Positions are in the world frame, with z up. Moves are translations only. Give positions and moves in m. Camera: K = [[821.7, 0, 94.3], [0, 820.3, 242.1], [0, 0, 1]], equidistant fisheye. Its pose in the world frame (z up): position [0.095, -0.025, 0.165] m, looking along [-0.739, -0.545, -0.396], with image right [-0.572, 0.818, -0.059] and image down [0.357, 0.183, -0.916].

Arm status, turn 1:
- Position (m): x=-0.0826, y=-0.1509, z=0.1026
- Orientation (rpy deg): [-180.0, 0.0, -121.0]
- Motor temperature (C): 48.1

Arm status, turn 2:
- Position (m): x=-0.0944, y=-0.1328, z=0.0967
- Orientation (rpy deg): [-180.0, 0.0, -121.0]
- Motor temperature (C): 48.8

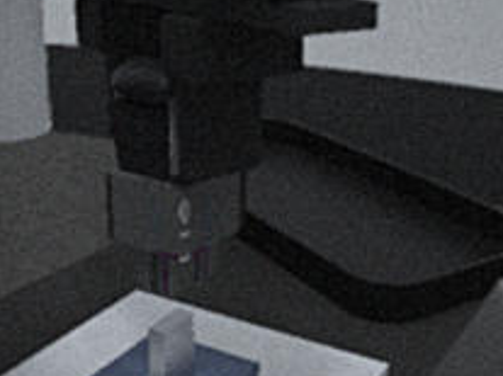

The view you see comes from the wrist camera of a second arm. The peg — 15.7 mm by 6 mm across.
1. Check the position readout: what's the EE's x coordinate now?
-0.0944

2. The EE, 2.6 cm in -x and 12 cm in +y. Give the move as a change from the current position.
x=-0.0260, y=0.1200, z=0.0000
